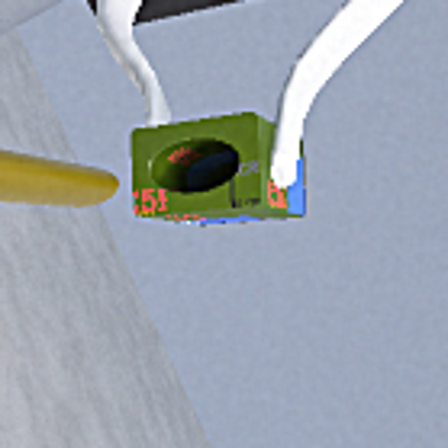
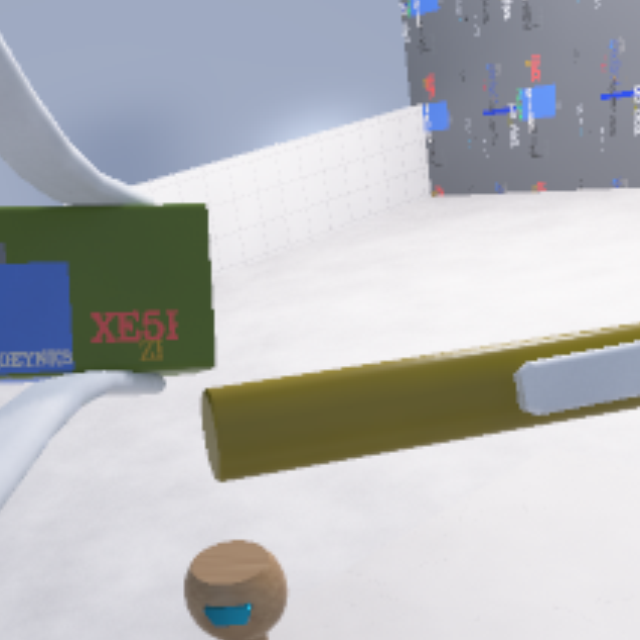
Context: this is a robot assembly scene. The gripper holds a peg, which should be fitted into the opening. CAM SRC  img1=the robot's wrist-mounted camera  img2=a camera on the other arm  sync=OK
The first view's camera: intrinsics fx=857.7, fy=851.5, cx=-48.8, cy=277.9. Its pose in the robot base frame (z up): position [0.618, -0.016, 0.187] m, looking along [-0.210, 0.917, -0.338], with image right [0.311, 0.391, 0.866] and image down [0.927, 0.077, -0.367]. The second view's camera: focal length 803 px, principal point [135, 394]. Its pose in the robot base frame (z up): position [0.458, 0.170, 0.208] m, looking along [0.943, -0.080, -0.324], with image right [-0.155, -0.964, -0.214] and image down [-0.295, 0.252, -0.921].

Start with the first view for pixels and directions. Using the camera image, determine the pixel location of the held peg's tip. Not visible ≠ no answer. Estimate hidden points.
[83, 187]
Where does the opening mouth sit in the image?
[193, 165]
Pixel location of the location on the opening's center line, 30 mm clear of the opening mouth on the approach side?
[129, 146]
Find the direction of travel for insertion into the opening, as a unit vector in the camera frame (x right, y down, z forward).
[0.57, 0.00, 0.82]
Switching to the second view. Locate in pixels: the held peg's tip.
[209, 436]
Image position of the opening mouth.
[198, 293]
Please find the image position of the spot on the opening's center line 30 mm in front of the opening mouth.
[380, 287]
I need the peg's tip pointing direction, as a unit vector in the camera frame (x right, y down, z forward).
[-0.97, 0.15, -0.20]
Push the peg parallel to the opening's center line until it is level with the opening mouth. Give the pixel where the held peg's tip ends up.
[204, 436]
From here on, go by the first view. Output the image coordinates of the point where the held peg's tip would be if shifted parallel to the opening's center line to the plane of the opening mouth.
[85, 187]
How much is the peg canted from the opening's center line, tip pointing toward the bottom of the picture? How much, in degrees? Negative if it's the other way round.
-0.9
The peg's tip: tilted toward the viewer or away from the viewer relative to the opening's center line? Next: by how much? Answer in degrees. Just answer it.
6.2° away
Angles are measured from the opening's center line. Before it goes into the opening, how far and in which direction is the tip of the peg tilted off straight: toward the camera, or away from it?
6.2° away from the camera
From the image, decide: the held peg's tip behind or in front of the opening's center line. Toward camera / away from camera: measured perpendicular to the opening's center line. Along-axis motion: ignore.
behind
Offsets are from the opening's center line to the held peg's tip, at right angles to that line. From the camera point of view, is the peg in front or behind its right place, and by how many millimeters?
Behind, 20.3 mm
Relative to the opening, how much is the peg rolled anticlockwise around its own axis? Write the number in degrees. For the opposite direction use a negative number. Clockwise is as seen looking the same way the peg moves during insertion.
0.0
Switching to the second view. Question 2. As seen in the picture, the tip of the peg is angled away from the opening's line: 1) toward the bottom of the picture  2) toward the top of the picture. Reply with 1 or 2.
1
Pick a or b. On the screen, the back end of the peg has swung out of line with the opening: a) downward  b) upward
b
